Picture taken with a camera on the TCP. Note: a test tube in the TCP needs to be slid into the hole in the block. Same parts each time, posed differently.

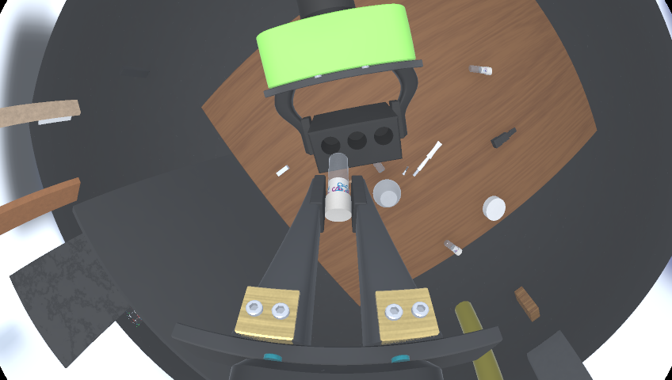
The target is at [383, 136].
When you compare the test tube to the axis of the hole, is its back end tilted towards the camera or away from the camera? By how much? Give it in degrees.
Away, 20.2°
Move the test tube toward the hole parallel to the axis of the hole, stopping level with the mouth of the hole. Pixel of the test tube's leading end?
[338, 150]

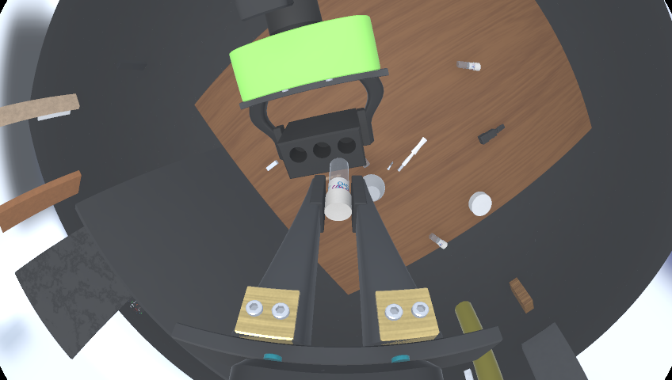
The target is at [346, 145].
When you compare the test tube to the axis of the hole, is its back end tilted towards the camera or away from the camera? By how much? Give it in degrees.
Away, 6.1°
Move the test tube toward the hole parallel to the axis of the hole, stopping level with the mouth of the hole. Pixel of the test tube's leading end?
[339, 150]

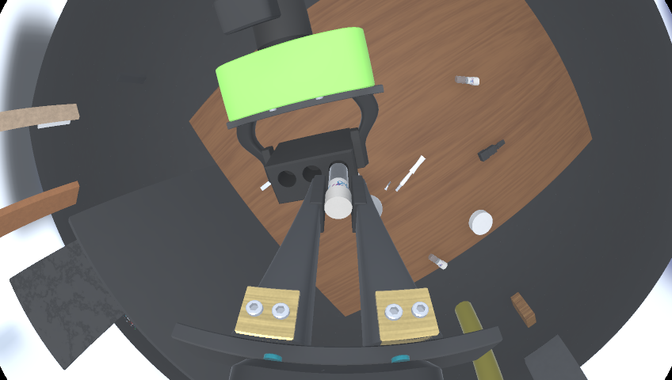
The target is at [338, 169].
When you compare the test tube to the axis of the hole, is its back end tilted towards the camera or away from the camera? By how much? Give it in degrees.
0.0°
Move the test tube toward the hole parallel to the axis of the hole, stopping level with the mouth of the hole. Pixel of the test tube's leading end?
[338, 169]

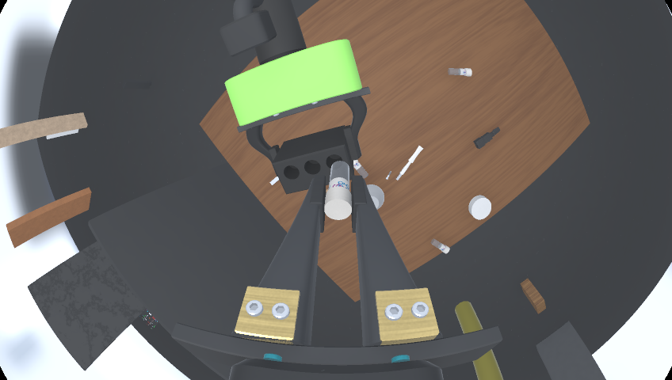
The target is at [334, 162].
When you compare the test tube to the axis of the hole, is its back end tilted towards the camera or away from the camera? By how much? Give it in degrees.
Away, 2.3°
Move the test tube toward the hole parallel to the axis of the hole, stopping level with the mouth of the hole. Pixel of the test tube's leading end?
[340, 149]

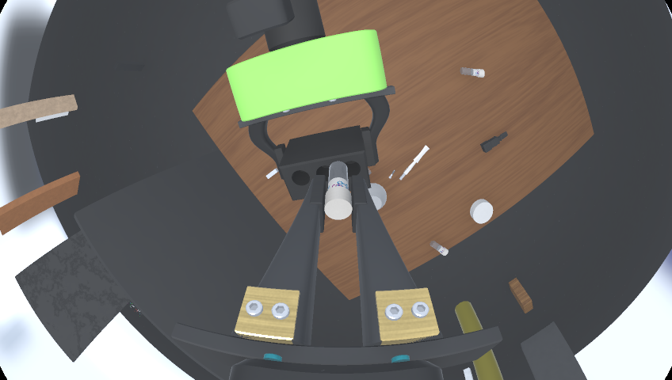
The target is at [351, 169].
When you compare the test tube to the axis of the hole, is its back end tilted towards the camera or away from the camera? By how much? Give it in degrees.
Towards, 1.2°
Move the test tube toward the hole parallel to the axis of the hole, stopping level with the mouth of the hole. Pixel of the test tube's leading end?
[338, 162]

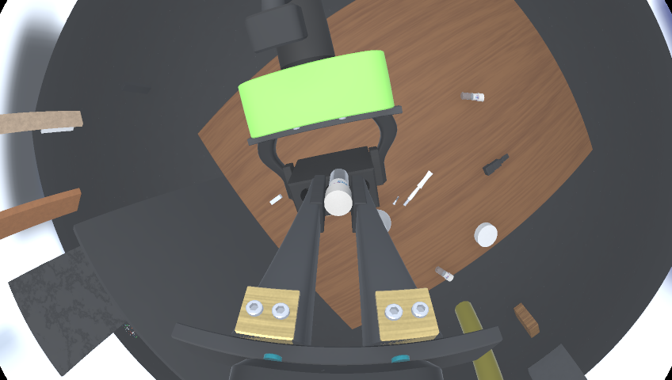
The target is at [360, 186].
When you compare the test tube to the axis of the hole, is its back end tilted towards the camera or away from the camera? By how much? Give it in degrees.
Towards, 6.9°
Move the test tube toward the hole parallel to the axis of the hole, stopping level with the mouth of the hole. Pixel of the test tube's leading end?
[339, 174]

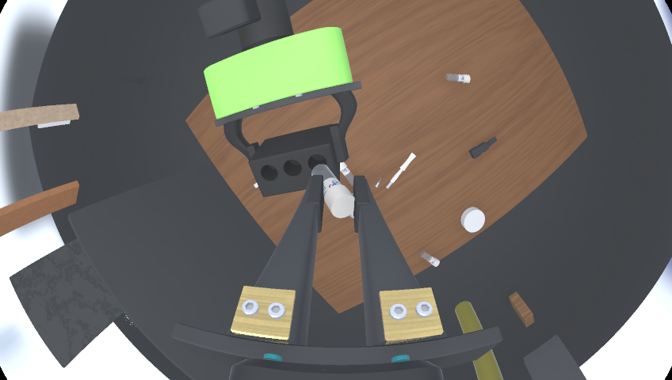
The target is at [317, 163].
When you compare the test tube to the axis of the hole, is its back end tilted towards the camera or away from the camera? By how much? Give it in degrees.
Towards, 4.5°
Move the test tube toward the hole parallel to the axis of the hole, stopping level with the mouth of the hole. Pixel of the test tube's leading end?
[321, 164]

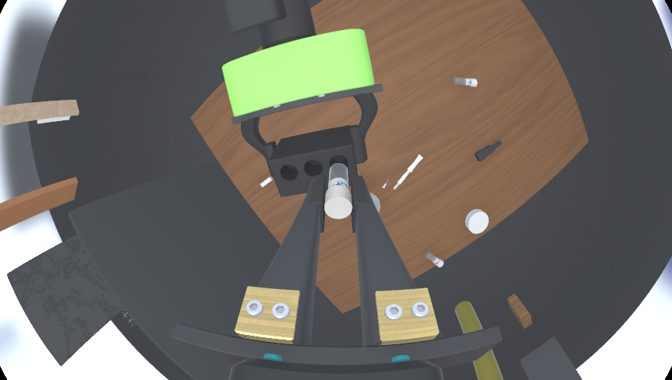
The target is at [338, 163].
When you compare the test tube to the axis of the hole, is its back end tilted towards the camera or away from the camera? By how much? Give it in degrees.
0.0°
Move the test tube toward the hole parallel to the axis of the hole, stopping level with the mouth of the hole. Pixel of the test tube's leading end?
[338, 163]
